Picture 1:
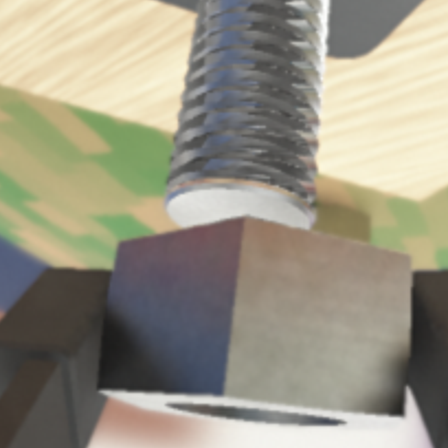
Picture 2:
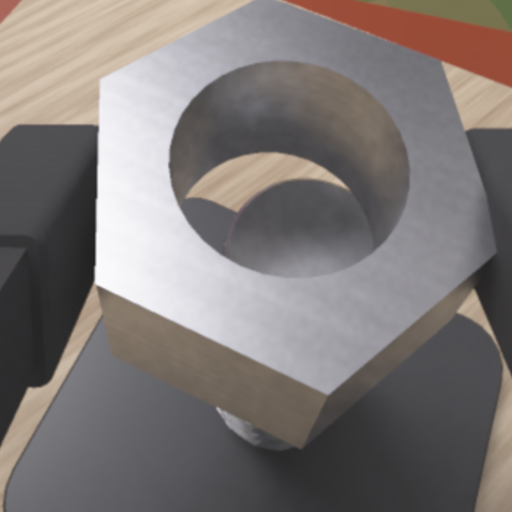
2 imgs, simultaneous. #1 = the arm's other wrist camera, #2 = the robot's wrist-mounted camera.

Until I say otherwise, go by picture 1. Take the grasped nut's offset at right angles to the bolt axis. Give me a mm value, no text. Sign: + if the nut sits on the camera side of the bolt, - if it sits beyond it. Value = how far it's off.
2.4
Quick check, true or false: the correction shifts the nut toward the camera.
False
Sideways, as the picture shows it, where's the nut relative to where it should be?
Too far right
